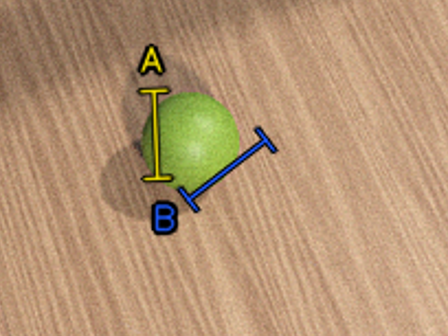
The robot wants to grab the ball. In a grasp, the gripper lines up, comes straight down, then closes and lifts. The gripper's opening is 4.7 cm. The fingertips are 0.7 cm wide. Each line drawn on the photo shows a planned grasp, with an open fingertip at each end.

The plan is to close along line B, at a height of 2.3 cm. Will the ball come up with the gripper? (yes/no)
no
